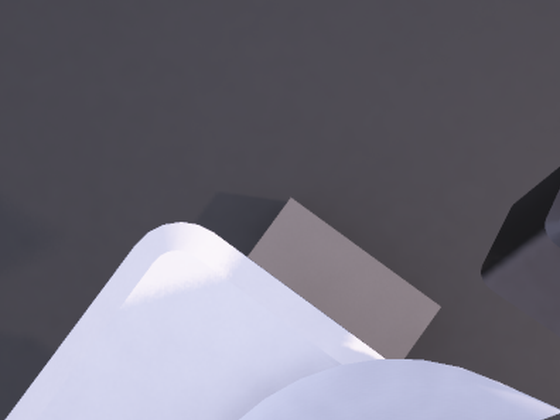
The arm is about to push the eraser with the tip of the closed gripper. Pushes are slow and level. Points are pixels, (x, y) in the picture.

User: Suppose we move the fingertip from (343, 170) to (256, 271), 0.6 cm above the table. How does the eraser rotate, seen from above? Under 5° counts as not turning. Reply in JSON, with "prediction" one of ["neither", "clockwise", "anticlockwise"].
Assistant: {"prediction": "anticlockwise"}
